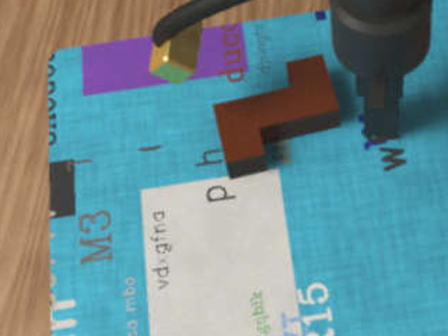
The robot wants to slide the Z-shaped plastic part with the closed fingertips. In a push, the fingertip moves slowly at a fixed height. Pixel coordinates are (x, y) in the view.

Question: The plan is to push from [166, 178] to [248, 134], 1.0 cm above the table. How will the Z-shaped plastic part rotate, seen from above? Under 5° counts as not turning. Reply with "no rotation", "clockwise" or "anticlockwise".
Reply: no rotation
